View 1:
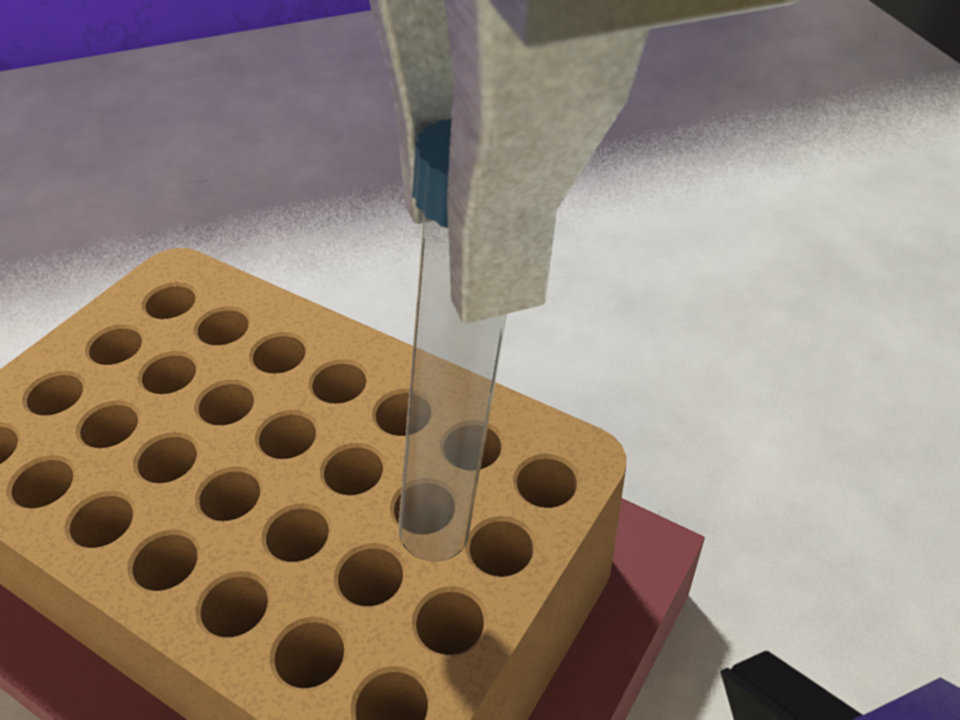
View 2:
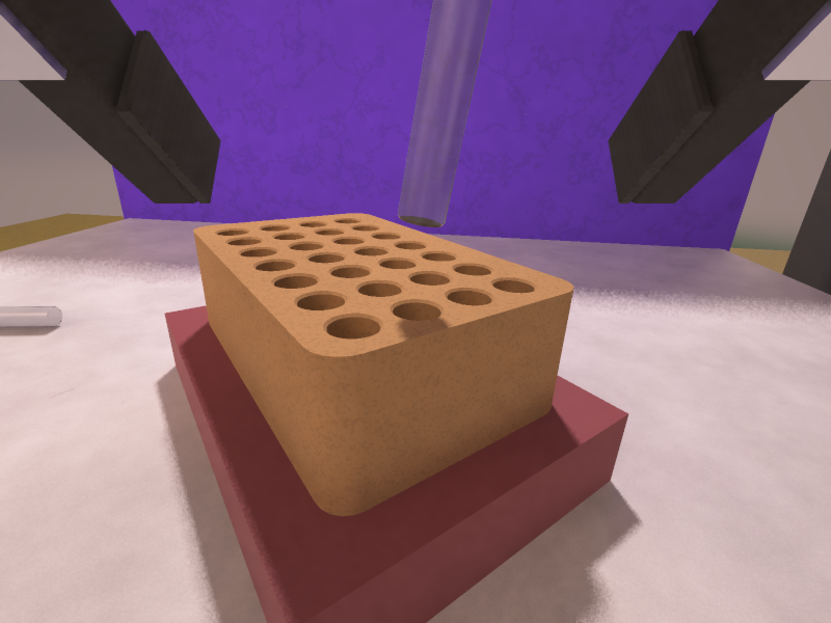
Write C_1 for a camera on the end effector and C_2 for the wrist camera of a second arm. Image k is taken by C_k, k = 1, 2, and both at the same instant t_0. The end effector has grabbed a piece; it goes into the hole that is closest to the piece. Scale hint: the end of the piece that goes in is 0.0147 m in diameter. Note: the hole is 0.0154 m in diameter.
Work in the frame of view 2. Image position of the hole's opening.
(417, 309)
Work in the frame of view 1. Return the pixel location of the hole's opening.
(449, 620)
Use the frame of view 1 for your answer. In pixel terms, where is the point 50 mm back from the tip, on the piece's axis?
(455, 360)
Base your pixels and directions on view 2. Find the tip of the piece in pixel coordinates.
(420, 221)
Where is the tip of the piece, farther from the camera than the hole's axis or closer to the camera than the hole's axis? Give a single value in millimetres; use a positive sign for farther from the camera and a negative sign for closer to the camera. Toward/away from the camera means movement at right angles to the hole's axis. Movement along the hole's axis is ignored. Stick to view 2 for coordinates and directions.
6.2
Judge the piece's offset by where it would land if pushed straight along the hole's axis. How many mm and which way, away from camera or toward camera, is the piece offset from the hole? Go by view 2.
6.2 mm away from the camera.
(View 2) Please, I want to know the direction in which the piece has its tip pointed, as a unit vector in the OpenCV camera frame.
[-0.18, 0.91, 0.38]
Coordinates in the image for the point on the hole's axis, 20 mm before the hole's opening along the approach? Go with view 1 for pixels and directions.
(444, 575)
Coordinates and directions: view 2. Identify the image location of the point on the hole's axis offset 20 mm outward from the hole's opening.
(419, 247)
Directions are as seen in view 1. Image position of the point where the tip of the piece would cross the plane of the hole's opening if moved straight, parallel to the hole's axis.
(441, 597)
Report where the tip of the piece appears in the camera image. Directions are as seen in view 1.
(433, 534)
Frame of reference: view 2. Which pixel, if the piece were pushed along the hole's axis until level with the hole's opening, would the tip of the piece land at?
(417, 301)
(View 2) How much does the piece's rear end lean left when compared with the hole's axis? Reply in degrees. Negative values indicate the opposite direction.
-8.5
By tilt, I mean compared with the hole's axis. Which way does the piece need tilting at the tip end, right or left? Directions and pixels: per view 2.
Right
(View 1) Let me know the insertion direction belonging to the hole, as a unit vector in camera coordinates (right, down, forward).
[0.03, 0.69, 0.72]
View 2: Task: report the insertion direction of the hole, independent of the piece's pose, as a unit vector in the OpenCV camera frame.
[-0.03, 0.92, 0.38]
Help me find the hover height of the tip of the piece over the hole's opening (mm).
26.7 mm
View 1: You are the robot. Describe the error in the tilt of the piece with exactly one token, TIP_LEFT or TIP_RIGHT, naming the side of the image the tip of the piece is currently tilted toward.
TIP_LEFT
